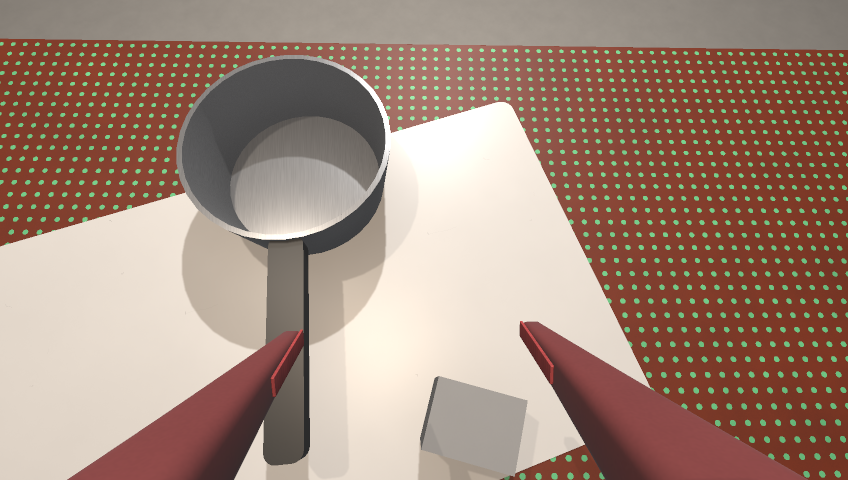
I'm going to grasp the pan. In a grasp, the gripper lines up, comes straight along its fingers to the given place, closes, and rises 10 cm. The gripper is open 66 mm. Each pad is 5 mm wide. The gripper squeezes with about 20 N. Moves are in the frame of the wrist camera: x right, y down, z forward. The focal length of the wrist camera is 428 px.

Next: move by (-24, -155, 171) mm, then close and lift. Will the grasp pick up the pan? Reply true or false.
false
